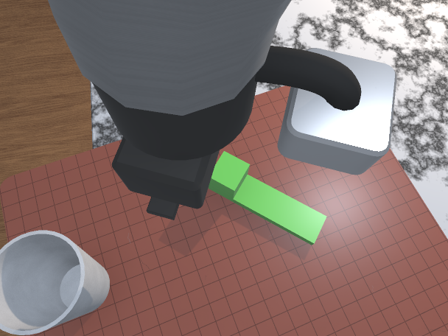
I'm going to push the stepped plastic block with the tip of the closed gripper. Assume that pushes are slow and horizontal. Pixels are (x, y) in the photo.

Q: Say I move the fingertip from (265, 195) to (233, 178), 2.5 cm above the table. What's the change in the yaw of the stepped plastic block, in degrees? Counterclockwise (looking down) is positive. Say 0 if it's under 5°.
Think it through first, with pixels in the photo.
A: In the photo, it goes mostly left.
The center of mass is at (251, 191).
The push's line passes through the center of mass.
Pushing left, through the center of mass, slides it with almost no turn.
Answer: 0
